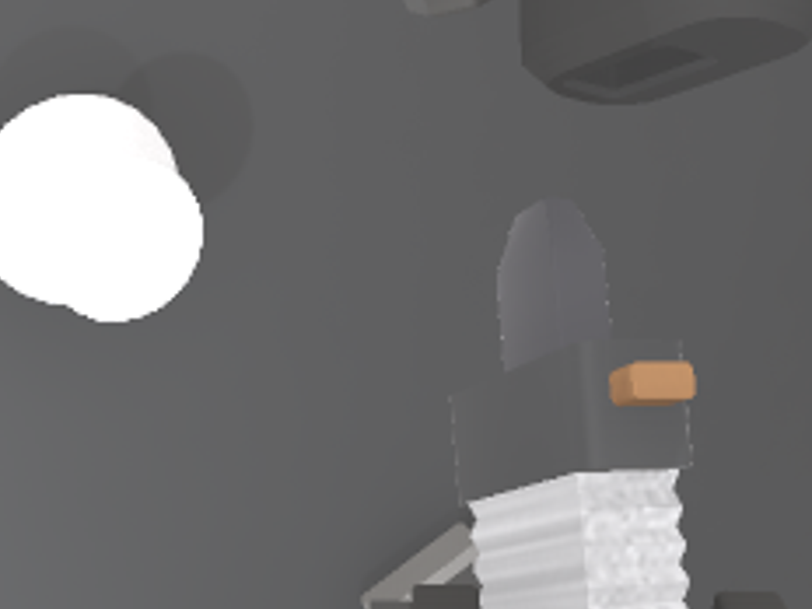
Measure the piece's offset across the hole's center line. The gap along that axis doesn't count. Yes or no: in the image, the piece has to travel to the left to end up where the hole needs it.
No
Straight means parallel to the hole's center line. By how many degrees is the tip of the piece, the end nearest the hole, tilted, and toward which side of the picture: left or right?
3° to the left
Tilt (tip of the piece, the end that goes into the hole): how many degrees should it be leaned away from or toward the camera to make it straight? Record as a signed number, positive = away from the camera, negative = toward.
-2°
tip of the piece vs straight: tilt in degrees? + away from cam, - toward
+2°
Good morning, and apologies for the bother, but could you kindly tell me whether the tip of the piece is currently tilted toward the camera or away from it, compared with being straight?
Away
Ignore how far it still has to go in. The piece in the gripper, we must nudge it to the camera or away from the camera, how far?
To the camera, 7.2 mm.
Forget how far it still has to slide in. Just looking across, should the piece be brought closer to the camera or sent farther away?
closer
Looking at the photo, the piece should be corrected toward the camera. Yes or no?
Yes
